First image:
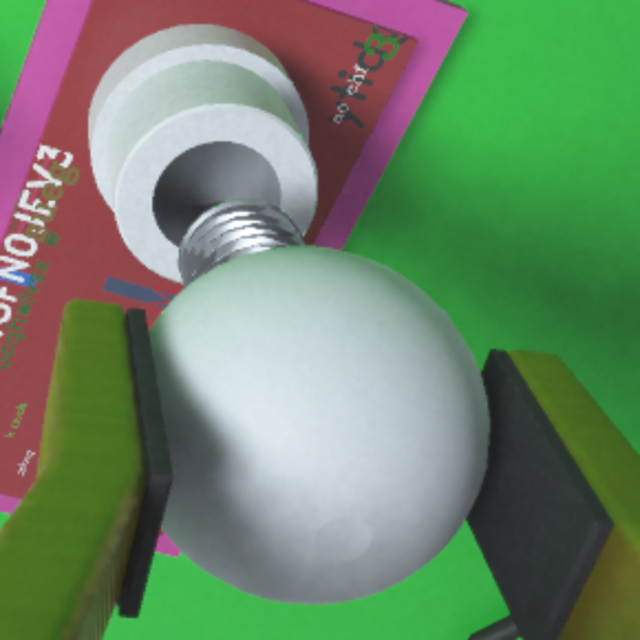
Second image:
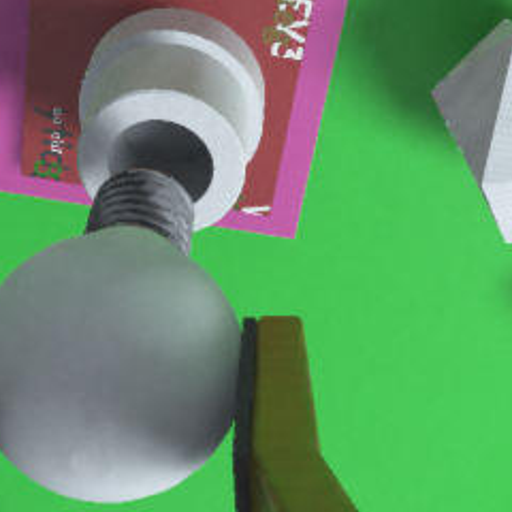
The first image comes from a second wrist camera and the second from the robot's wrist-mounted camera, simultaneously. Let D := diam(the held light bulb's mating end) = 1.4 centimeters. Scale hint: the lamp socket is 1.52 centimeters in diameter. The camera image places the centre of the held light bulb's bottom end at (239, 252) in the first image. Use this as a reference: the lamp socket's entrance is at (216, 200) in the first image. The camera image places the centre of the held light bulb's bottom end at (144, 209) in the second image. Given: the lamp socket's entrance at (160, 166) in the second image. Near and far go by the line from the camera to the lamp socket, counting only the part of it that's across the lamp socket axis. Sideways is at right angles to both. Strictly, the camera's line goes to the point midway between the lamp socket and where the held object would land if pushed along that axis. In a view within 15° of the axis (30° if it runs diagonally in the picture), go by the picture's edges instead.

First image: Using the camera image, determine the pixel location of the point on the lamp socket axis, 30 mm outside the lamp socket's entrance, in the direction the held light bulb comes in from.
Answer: (260, 336)
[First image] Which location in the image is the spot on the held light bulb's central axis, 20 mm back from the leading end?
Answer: (274, 349)
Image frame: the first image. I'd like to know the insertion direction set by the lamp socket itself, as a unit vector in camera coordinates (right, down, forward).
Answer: [0.00, -0.49, 0.87]
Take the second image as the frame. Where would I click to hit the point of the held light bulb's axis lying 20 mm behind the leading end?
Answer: (124, 301)
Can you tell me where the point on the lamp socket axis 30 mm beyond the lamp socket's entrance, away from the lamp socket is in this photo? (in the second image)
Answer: (135, 292)
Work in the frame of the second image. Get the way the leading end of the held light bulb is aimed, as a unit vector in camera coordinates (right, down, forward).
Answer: [0.00, -0.63, 0.78]
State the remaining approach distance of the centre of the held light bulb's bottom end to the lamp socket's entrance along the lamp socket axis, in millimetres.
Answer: 12 mm
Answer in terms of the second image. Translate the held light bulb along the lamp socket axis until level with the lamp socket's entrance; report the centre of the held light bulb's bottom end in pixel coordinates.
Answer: (153, 164)
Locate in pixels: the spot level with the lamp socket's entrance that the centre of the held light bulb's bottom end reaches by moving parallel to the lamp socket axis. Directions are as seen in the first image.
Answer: (223, 204)
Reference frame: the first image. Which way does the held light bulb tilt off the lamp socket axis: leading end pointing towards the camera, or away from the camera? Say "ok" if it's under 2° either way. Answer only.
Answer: ok
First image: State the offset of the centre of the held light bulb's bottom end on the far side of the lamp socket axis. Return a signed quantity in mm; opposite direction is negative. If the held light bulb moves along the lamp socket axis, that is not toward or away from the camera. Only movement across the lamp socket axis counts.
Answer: 1
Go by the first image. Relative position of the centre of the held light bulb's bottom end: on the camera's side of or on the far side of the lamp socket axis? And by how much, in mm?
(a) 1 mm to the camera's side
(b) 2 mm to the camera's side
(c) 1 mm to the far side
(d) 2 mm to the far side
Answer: c
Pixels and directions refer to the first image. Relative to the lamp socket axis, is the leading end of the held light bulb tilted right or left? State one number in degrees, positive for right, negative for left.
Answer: -0.7
